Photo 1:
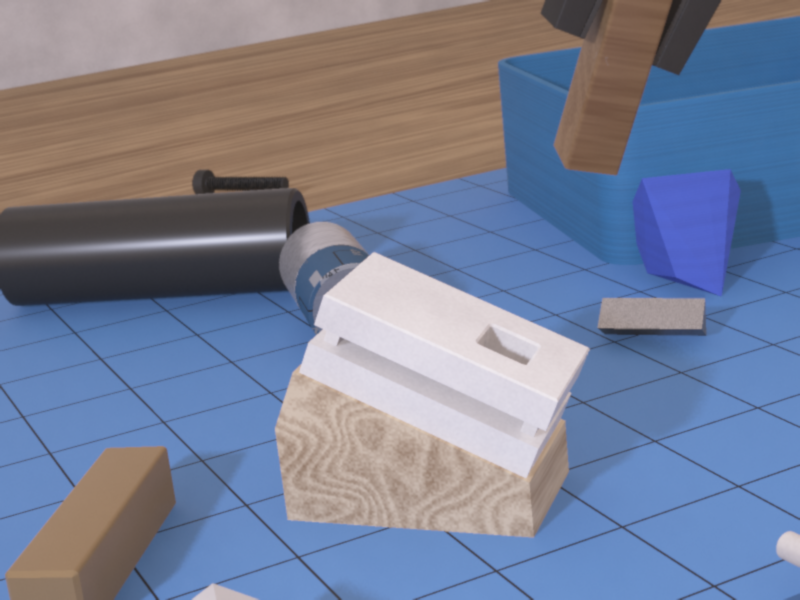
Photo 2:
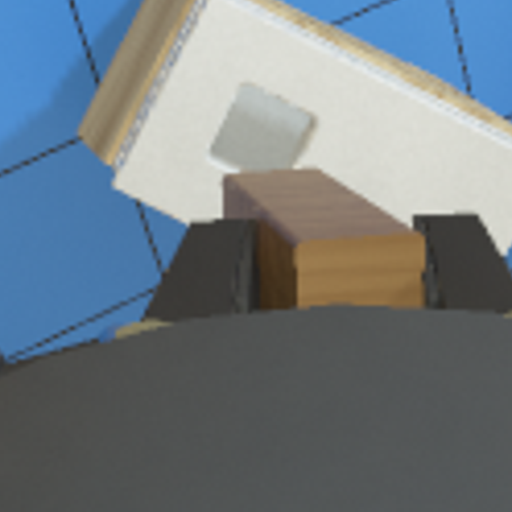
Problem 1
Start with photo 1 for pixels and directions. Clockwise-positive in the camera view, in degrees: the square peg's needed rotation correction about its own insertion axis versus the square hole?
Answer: 29°

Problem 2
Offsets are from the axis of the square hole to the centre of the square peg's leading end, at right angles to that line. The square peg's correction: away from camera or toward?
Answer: Toward the camera.

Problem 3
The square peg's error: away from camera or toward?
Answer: Away from the camera.

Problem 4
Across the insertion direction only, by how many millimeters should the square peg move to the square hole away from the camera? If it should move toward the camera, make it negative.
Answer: -1.6 mm

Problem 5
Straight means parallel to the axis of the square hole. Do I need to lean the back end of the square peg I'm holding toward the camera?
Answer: No.

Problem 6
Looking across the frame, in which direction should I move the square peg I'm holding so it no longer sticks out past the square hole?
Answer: To the left.

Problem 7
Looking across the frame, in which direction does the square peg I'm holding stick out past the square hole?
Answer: To the right.

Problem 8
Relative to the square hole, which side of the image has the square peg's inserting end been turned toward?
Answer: Right

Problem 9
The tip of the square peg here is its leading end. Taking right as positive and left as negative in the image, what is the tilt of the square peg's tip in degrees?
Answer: 4°

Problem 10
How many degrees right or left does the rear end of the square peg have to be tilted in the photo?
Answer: 4° right.
